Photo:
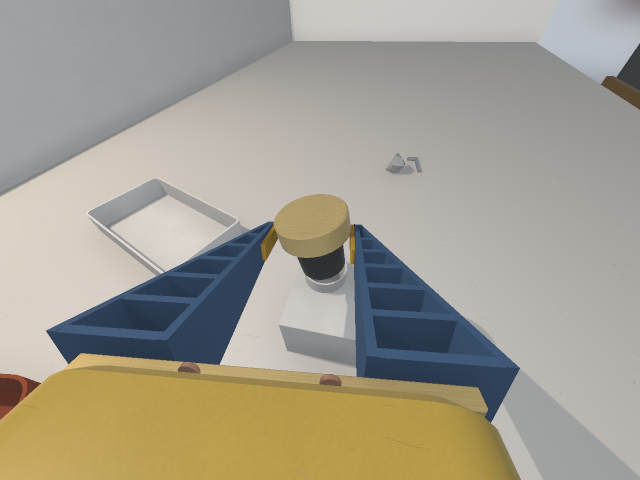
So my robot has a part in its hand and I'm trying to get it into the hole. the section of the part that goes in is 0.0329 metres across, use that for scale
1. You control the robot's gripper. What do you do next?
Swing the part's top 9° right and 6° to the near side, pivoting on its leading end. Shift the part 1.4 mm right and 18.2 mm to the far side. Then push it straight in.

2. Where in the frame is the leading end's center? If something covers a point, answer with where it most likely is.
(323, 263)

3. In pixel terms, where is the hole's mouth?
(325, 266)

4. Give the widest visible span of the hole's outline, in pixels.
40 px

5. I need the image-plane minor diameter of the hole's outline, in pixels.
31 px

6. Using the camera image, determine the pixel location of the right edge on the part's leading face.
(344, 259)

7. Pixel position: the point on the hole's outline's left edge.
(305, 267)

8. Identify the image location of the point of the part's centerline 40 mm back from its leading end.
(311, 217)

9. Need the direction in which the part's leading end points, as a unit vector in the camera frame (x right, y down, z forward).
[0.20, 0.75, 0.63]

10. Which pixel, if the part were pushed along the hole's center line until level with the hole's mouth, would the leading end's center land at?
(324, 285)
